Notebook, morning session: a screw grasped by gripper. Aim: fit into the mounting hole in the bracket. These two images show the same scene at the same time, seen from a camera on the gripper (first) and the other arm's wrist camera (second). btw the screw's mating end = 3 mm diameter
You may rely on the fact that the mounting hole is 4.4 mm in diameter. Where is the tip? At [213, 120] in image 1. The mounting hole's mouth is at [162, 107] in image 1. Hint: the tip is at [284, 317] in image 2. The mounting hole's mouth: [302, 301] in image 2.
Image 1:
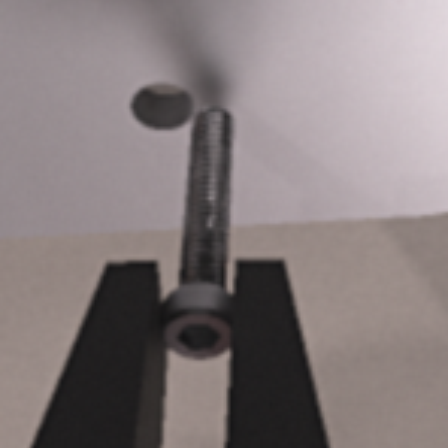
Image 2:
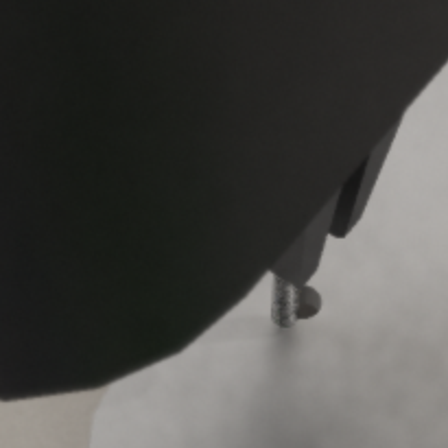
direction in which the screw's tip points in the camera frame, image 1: [-0.01, -0.56, 0.83]
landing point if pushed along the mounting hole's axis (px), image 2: [284, 324]
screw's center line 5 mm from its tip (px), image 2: [286, 293]
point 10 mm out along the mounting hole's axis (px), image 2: [306, 251]
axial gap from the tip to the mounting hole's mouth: 2 mm
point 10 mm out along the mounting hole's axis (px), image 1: [151, 214]
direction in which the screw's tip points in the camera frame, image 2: [0.00, 0.40, 0.92]
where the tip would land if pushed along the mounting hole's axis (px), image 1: [214, 105]
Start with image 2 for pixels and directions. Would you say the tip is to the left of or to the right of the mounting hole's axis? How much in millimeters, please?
2 mm left
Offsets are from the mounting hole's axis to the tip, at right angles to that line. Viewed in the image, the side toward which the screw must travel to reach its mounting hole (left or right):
Right
